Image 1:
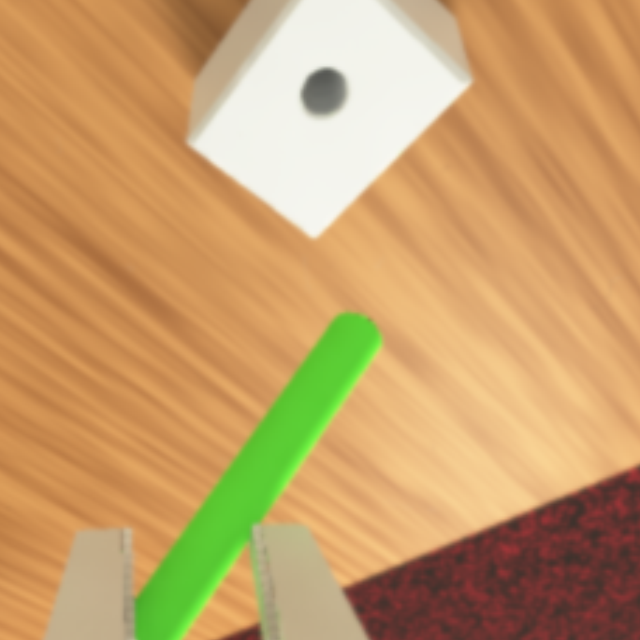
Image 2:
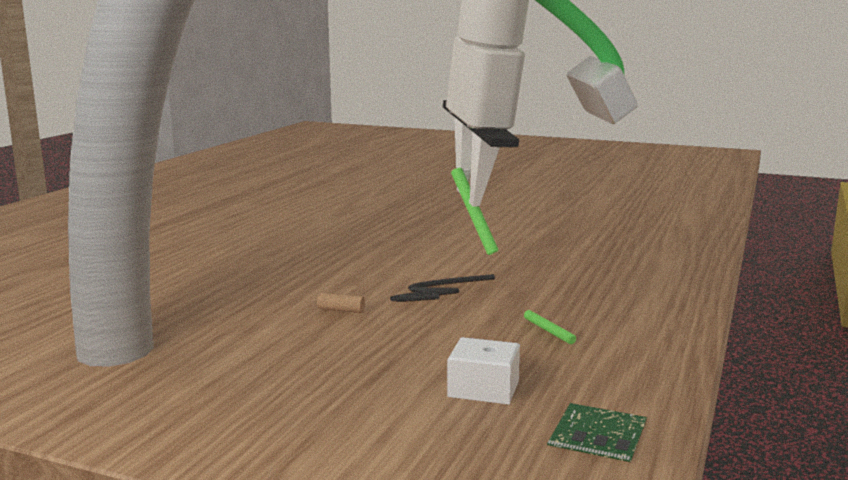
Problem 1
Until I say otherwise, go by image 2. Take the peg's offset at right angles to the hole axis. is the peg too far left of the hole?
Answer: no
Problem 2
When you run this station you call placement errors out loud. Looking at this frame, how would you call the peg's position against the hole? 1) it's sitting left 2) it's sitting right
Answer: 2
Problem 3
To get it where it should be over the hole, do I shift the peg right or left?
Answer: left
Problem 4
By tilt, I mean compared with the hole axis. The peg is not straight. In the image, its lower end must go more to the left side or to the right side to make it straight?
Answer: left
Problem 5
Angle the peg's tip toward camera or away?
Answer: away
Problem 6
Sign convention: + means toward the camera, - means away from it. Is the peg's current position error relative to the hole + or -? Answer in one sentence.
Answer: The error is +.
